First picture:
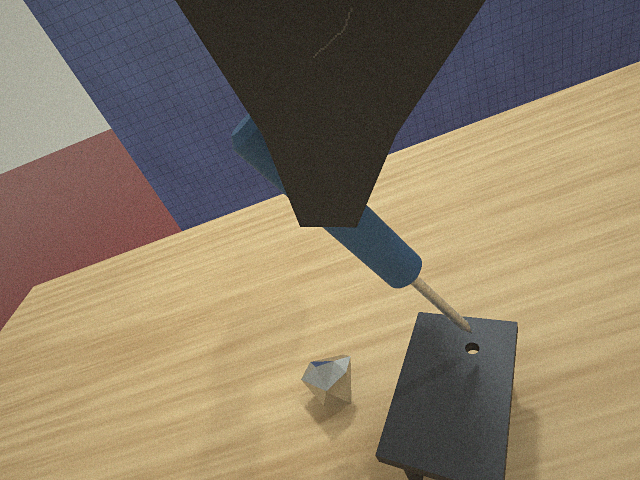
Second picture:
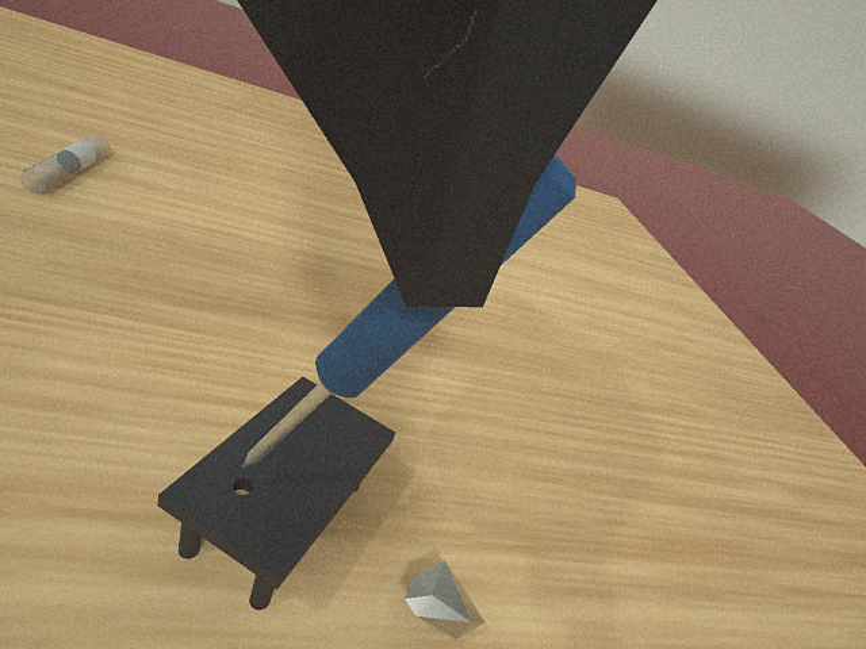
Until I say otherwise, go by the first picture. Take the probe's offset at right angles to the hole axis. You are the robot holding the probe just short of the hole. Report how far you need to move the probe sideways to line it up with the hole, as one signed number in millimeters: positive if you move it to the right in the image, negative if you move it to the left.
-1 mm

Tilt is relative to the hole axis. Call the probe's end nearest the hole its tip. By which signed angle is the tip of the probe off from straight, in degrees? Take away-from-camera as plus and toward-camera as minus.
+5°

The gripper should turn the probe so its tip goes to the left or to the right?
So the tip goes to the left.

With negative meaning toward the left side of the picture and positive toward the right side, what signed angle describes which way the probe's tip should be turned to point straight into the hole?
-23°

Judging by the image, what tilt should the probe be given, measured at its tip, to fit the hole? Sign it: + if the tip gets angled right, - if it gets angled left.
-23°
